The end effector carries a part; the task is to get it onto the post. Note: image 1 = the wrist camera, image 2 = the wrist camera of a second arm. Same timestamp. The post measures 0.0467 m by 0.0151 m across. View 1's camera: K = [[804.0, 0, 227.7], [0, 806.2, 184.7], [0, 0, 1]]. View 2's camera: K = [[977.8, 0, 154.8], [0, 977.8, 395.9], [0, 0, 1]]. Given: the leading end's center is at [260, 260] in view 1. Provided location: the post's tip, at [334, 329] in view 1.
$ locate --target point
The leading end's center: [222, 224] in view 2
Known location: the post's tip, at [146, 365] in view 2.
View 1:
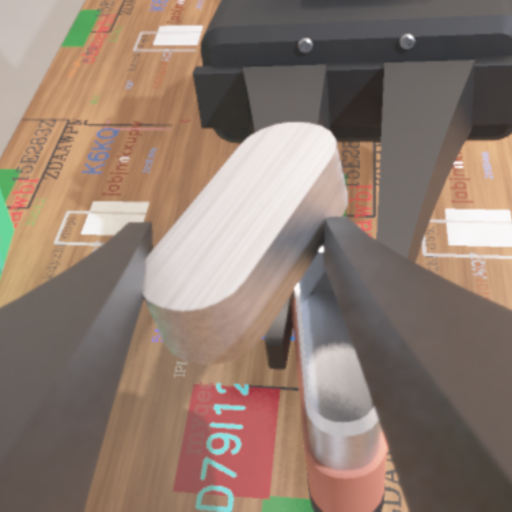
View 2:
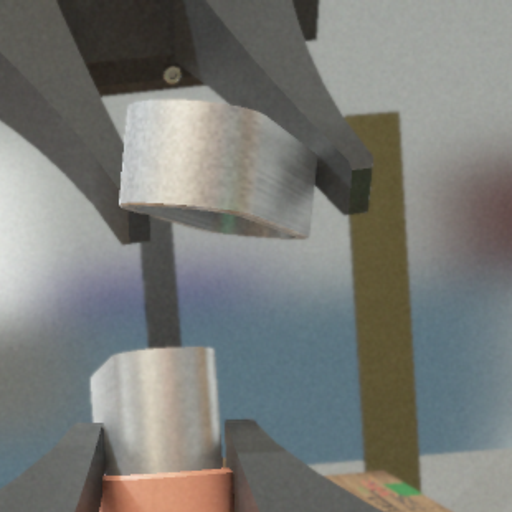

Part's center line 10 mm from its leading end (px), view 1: [247, 222]
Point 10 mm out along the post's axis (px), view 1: [333, 304]
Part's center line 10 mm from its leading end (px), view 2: [228, 161]
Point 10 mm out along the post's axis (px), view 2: [141, 304]
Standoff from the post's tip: 22.0 mm
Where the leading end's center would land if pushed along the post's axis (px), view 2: [232, 358]
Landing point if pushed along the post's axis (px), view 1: [269, 320]

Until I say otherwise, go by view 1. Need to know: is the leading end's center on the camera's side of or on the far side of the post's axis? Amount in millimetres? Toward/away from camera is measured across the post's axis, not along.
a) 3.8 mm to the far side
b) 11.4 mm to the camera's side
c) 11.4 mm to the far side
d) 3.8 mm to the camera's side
a

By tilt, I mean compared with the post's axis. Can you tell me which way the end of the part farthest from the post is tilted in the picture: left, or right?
Left

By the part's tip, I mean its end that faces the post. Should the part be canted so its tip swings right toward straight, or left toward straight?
Left

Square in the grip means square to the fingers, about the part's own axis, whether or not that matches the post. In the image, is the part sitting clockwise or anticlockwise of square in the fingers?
clockwise

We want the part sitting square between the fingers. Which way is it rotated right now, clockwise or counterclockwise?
Right now it's rotated clockwise, by 32°.

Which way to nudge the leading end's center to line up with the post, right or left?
Right

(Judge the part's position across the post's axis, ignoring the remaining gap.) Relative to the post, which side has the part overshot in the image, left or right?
Left

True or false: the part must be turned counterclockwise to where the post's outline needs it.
True

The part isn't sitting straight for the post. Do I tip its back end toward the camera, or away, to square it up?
Toward

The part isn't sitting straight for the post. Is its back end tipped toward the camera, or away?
Away
